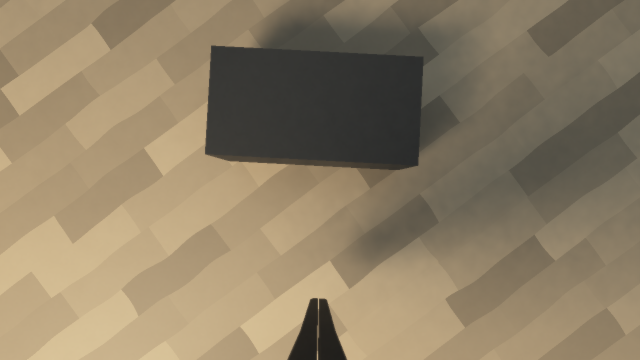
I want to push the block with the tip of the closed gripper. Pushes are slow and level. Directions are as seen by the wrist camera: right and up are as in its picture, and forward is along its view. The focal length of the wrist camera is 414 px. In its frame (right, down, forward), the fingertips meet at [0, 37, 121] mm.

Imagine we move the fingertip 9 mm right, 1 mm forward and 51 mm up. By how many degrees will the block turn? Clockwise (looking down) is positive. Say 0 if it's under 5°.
-17

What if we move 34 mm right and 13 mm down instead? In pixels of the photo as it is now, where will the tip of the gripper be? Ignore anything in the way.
[433, 350]

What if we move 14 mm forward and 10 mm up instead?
[318, 261]

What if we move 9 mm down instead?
[318, 335]

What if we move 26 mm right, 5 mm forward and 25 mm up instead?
[404, 219]
